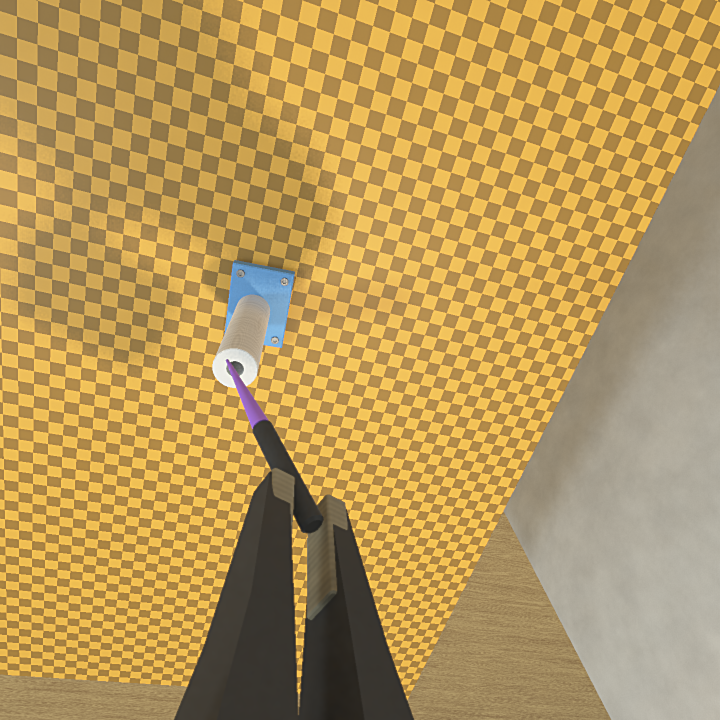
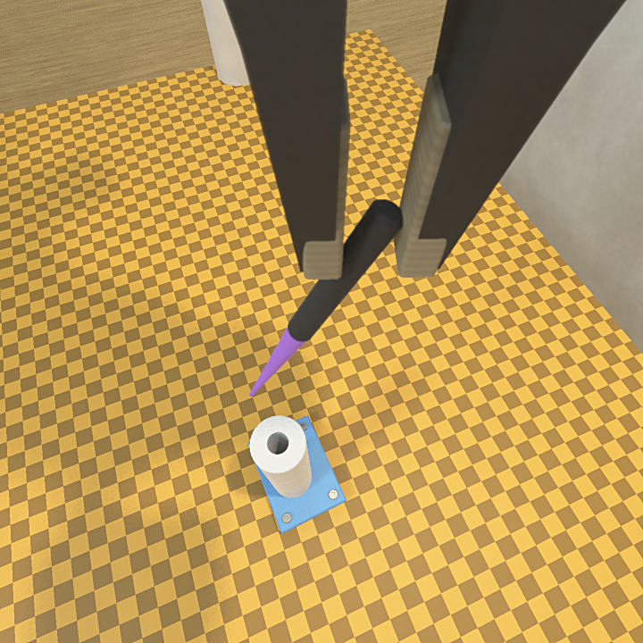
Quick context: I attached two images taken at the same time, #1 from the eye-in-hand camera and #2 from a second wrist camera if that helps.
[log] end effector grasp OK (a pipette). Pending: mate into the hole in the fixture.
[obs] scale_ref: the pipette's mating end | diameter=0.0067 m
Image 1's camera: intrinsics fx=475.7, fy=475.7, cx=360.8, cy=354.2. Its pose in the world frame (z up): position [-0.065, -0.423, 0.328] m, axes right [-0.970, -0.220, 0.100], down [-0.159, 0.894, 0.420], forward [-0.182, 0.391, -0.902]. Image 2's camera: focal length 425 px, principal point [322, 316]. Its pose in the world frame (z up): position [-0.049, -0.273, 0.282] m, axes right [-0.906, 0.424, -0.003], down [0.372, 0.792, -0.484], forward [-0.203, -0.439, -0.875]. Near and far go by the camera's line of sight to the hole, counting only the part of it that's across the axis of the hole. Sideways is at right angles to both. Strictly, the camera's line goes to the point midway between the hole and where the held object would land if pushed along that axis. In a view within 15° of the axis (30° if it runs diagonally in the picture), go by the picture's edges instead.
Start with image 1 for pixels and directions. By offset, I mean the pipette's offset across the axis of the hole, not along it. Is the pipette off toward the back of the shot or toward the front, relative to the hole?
Toward the front
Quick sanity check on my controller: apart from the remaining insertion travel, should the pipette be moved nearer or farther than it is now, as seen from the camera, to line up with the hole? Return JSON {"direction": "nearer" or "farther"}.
{"direction": "farther"}
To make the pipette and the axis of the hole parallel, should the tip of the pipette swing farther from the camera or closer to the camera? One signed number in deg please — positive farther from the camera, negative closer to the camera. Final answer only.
1.3
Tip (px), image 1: [227, 360]
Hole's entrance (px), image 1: [235, 368]
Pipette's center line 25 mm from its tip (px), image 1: [244, 394]
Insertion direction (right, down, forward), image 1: [-0.10, -0.42, 0.90]
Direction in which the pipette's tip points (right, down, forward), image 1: [-0.48, -0.53, 0.70]
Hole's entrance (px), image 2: [277, 443]
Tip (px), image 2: [251, 394]
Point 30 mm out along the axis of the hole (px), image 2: [268, 422]
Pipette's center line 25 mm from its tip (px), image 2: [274, 363]
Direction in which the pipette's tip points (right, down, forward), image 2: [-0.42, 0.52, 0.75]
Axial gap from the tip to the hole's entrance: 21 mm
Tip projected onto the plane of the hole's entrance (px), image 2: [258, 411]
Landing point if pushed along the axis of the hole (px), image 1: [233, 341]
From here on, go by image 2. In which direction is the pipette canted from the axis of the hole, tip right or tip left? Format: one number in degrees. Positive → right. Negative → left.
-24.5
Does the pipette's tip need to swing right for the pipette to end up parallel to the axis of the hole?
Yes
